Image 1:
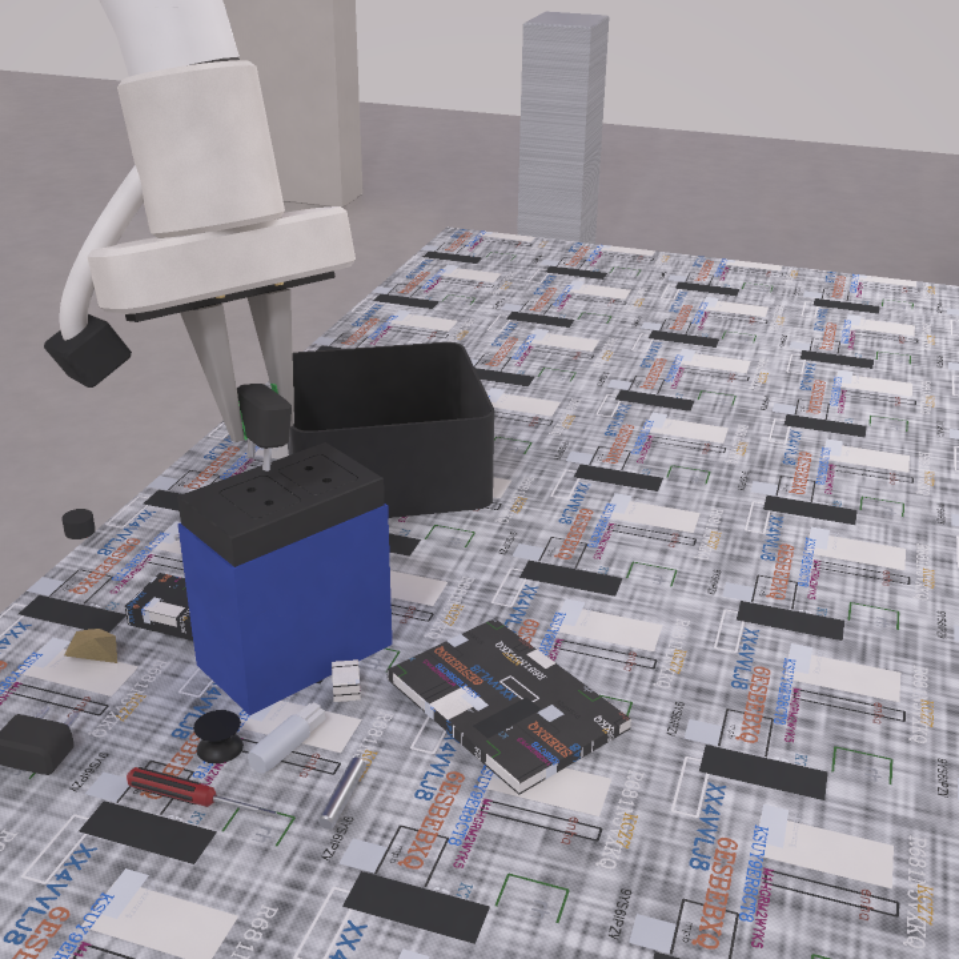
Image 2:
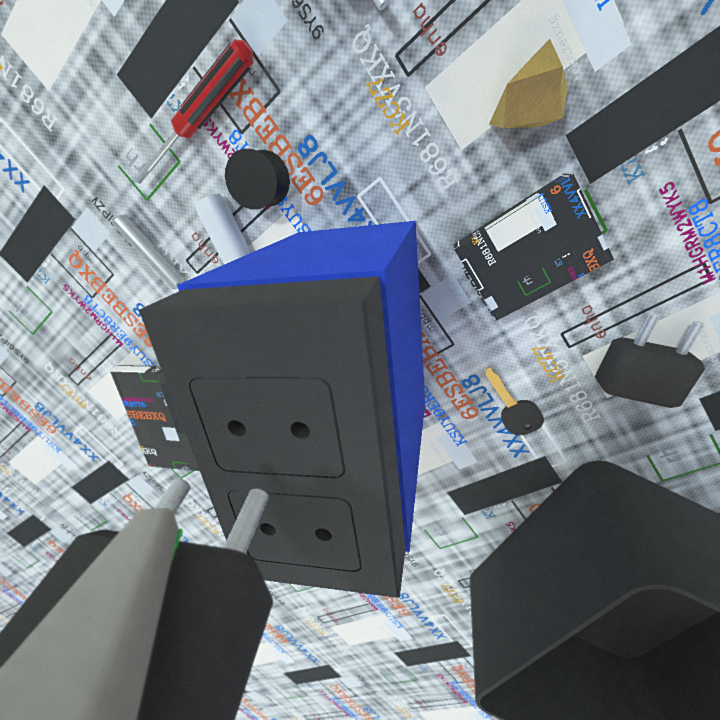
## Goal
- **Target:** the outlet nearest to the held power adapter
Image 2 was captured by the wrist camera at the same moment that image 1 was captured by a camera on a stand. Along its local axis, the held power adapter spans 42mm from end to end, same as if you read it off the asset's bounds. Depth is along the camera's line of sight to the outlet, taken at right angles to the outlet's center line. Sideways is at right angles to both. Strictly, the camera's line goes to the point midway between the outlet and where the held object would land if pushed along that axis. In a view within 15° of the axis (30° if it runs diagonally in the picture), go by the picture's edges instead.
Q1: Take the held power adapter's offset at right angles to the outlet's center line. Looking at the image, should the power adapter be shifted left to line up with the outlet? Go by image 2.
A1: No
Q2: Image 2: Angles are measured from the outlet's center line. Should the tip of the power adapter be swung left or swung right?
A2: It should be swung right.
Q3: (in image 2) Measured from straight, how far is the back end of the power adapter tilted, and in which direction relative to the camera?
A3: 8°, away from the camera
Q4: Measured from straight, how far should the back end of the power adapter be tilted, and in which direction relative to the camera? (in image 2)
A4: 8°, toward the camera
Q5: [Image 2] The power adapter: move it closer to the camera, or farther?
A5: Closer
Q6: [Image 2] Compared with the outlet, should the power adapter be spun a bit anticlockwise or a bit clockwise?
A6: anticlockwise
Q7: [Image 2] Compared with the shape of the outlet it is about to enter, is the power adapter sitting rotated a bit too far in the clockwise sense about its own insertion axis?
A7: Yes
